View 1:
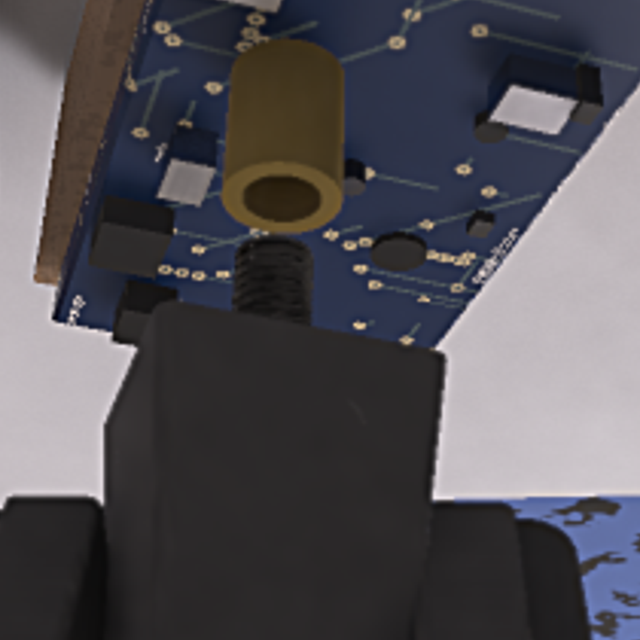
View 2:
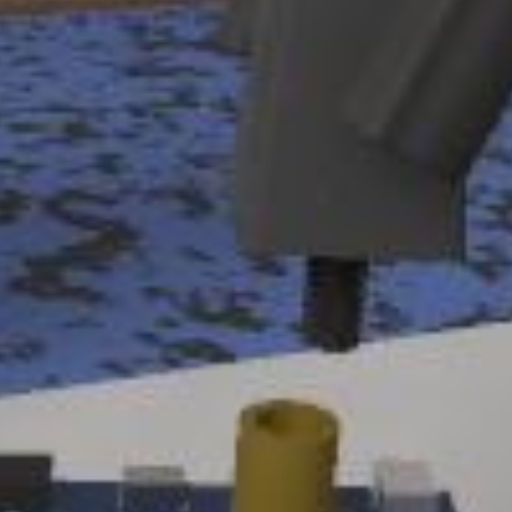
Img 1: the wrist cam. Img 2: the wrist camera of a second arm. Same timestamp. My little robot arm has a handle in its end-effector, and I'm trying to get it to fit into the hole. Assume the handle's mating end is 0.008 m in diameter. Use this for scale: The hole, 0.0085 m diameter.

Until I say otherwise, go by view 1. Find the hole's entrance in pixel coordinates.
(281, 199)

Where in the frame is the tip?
(274, 254)

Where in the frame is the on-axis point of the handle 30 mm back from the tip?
(260, 536)

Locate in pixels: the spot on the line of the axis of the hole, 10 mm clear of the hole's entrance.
(277, 278)

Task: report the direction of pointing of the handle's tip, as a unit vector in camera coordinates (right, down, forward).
[0.03, -0.84, 0.55]

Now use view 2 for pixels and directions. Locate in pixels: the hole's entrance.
(289, 421)

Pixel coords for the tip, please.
(329, 341)

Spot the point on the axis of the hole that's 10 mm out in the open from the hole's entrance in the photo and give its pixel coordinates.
(296, 347)

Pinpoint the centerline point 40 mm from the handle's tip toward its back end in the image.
(360, 25)

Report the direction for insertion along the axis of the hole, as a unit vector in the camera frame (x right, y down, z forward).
[-0.10, 0.94, 0.33]

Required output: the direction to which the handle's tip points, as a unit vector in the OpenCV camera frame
[-0.10, 0.94, 0.33]

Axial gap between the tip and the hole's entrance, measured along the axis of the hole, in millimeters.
10.2 mm

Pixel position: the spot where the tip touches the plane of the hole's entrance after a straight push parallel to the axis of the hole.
(322, 416)

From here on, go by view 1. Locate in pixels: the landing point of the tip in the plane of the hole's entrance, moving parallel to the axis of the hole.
(279, 172)

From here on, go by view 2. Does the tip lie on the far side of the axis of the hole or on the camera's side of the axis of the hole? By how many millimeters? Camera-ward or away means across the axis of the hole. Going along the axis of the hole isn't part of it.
far side, 2.2 mm

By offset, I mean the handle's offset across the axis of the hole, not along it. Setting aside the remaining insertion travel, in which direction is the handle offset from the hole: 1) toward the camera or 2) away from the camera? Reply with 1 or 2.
2

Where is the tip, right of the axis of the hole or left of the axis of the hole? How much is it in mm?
right, 4.1 mm

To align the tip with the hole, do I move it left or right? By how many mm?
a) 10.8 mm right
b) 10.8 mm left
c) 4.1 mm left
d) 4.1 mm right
c
